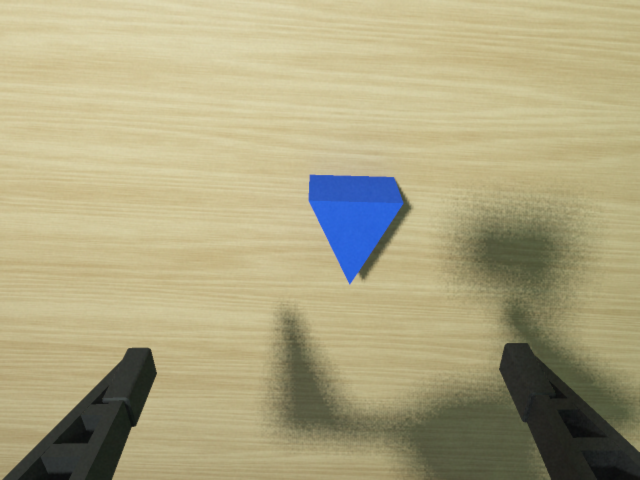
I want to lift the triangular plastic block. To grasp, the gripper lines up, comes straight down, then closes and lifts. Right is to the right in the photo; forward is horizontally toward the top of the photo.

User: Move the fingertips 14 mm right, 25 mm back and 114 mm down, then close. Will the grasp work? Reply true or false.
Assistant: true

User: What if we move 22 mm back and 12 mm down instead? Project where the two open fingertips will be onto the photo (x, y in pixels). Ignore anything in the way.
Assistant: [175, 383] and [477, 379]

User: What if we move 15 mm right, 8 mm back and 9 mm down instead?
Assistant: [213, 358] and [535, 354]
